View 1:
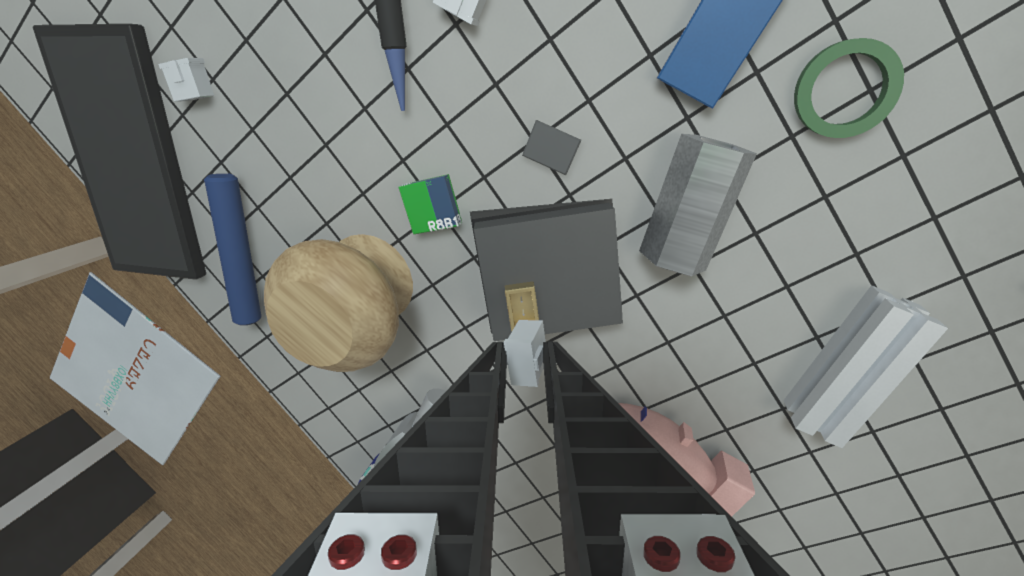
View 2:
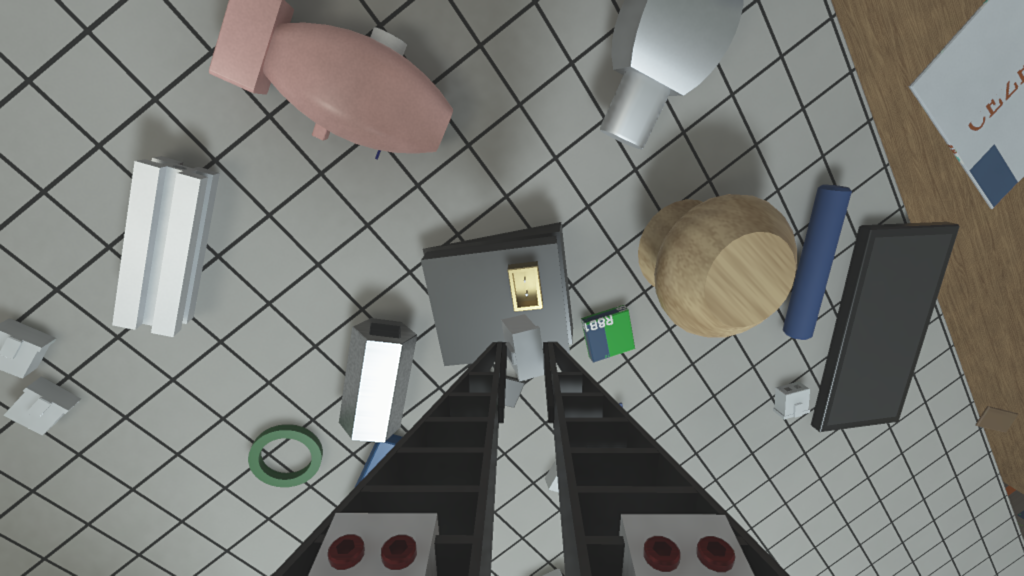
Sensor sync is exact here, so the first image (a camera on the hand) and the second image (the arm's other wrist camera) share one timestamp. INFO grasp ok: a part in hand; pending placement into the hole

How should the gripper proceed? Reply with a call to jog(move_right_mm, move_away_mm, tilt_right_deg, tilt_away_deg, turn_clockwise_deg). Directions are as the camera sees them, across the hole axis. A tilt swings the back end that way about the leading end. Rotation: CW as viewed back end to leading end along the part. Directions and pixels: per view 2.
jog(2.0, -4.1, -18, 7, 0)

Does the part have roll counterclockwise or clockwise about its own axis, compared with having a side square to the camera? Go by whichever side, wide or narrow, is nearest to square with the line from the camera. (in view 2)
clockwise

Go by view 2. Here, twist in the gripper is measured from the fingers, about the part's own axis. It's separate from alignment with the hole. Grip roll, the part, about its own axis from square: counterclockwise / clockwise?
counterclockwise

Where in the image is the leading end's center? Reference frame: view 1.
[533, 338]

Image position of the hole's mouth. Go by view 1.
[522, 309]

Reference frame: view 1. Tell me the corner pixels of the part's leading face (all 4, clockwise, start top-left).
[519, 319], [543, 320], [547, 357], [524, 356]

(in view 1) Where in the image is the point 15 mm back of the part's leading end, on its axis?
[521, 362]

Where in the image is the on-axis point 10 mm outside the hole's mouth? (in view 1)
[523, 320]

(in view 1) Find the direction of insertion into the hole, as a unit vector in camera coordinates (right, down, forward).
[-0.02, -0.36, 0.93]

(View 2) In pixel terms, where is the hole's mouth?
[525, 289]

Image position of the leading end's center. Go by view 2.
[515, 336]

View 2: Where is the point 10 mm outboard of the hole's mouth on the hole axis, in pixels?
[524, 299]

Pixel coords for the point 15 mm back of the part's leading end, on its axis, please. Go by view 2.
[528, 353]

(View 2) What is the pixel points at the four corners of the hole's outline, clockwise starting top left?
[511, 273], [534, 270], [538, 305], [517, 308]

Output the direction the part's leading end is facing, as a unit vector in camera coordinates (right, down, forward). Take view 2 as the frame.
[-0.26, -0.27, 0.93]

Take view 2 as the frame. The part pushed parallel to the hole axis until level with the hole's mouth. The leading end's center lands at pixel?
[519, 298]

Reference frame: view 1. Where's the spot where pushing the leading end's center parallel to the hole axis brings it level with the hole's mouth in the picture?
[528, 301]

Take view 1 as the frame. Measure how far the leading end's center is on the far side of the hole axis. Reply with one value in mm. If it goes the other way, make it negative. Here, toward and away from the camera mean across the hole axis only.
-4

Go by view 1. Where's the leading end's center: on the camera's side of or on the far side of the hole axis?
camera's side
